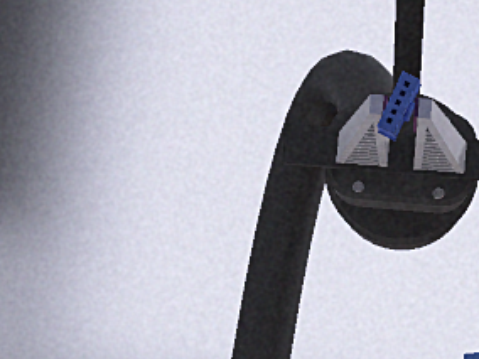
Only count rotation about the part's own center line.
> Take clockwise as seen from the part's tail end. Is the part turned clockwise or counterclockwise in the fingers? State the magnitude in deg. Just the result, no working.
21° counterclockwise
